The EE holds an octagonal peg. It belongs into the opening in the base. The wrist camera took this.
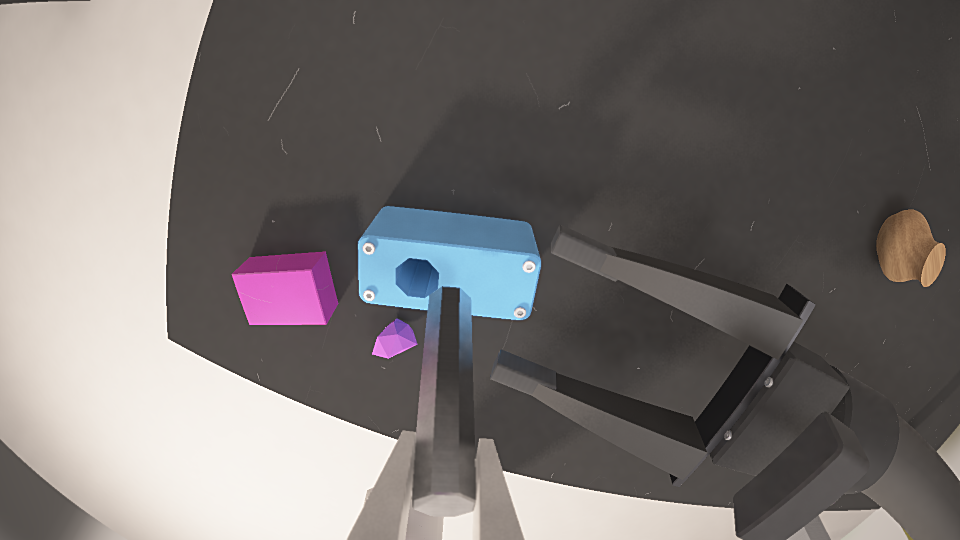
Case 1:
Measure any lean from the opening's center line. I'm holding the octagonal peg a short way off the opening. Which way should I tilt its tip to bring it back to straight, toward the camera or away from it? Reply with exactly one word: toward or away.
away
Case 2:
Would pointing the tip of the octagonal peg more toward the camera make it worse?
Yes
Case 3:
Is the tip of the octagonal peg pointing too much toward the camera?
Yes
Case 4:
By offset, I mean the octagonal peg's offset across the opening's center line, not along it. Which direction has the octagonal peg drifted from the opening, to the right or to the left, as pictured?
It has drifted to the right.
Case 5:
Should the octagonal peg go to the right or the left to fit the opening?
It should go to the left.
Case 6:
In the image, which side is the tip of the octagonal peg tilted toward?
Left
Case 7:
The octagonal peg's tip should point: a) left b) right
b
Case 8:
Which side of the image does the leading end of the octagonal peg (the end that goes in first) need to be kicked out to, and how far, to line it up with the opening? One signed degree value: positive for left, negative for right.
-4°
